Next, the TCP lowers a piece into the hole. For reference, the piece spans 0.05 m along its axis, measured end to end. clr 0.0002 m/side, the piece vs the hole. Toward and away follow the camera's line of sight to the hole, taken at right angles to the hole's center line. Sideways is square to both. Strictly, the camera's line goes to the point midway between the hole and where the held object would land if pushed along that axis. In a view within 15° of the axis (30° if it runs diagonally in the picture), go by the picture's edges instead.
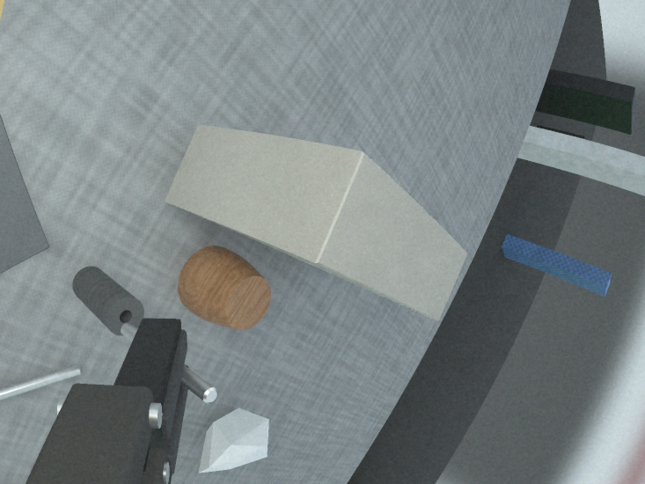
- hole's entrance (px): (125, 316)
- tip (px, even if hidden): (126, 328)
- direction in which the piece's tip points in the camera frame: [-0.64, -0.31, 0.71]
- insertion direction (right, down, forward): [-0.63, -0.36, 0.68]
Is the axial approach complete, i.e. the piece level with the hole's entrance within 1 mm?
no
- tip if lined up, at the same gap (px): (135, 325)
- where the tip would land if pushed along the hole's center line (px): (116, 319)
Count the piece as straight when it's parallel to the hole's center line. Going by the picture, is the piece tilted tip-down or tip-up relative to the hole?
tip-down
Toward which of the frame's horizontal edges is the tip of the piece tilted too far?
Toward the bottom edge
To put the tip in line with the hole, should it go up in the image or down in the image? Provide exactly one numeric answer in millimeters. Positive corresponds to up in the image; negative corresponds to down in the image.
3.0
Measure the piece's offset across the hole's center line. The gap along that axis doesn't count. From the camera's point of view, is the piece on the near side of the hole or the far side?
The near side.
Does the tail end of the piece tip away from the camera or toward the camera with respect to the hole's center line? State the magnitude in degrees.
toward, 3 degrees
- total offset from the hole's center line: 3.7 mm
